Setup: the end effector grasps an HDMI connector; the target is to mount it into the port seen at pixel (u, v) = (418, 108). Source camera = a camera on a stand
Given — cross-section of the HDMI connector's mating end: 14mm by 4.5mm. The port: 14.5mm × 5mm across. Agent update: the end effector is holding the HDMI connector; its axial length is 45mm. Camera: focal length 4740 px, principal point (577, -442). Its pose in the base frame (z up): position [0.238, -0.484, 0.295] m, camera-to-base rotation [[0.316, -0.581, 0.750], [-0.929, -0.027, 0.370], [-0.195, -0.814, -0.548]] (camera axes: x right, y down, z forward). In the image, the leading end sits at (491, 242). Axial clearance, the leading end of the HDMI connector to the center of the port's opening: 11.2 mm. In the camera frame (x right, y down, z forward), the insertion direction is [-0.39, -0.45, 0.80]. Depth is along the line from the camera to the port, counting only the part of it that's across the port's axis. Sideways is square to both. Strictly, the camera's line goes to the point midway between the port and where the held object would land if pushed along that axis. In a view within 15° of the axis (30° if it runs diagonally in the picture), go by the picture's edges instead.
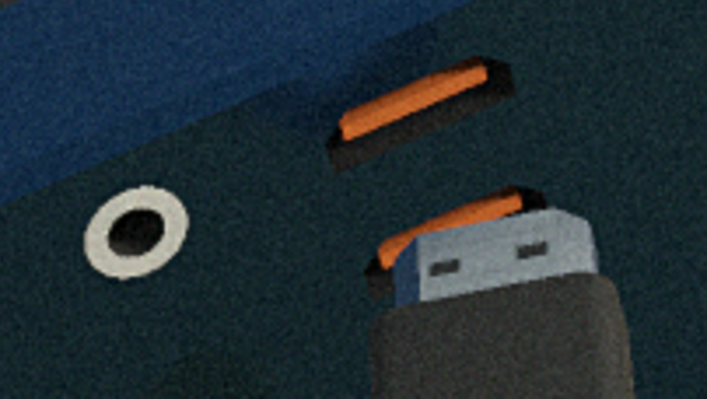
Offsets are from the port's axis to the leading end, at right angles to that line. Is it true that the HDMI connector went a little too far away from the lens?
Yes
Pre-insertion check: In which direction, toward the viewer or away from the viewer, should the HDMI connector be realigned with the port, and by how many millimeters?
Toward the viewer, 4.5 mm
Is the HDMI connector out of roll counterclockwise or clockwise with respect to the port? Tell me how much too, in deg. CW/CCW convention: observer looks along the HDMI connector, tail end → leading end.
0 degrees
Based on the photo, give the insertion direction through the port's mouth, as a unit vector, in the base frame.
[0.74, 0.67, 0.00]
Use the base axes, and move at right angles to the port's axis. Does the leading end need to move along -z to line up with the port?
No
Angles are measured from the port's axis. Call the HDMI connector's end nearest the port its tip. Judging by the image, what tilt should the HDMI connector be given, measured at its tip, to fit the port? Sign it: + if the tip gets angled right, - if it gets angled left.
-19°
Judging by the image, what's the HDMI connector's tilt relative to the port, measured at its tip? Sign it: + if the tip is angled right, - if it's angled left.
19°
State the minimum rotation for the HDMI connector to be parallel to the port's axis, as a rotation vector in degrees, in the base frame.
[0, 0, 20]
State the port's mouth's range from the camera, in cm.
34.2 cm
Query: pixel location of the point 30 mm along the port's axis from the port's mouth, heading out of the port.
(582, 352)
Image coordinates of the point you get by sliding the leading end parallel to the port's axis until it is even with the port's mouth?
(433, 155)
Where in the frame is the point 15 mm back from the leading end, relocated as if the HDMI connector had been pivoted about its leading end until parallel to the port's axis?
(575, 367)
